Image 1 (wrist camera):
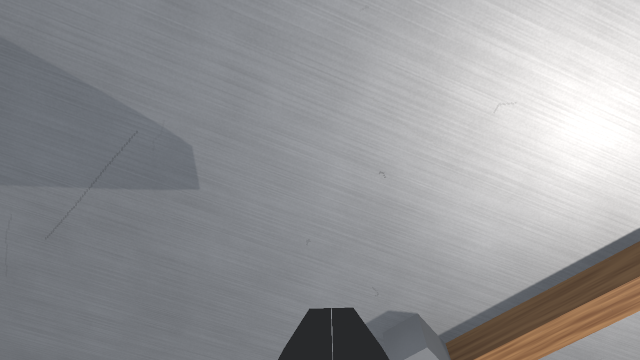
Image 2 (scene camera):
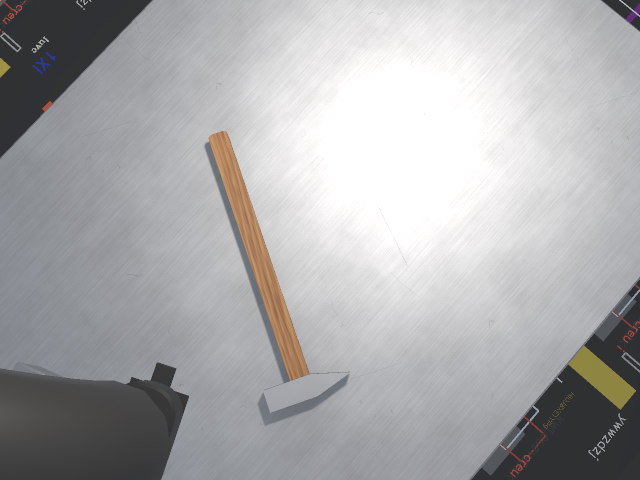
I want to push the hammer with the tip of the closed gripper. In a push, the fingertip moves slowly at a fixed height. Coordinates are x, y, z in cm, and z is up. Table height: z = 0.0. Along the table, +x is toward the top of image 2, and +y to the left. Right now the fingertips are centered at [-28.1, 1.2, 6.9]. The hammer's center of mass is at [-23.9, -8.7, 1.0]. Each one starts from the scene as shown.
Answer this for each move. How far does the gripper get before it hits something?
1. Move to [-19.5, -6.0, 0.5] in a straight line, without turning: About 12.0 cm
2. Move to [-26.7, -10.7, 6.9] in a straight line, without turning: All the way
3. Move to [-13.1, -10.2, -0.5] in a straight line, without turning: About 14.6 cm
